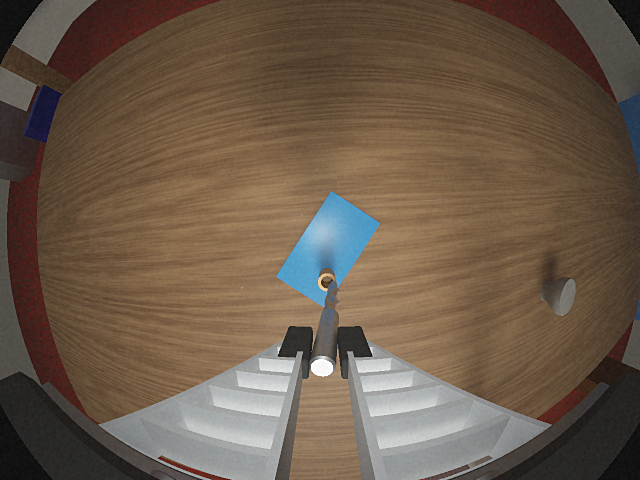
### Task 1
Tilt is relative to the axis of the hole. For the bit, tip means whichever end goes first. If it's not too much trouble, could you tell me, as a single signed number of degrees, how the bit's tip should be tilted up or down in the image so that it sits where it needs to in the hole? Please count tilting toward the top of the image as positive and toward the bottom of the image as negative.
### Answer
-3°
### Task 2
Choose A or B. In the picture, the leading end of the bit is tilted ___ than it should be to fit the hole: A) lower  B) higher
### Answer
B
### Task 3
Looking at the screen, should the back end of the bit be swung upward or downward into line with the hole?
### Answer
upward
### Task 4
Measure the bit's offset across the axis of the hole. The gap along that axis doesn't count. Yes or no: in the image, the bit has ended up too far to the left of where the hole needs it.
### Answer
No
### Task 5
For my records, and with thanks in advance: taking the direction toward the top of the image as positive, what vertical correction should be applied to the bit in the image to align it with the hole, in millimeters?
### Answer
+2.1 mm
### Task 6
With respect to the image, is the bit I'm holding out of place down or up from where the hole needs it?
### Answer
down
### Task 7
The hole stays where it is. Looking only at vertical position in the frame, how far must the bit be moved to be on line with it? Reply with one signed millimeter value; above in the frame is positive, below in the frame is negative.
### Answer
+2.1 mm
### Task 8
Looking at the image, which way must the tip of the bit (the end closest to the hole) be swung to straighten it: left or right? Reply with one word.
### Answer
left
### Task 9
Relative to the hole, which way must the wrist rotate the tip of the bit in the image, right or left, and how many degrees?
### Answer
Left, 5 degrees
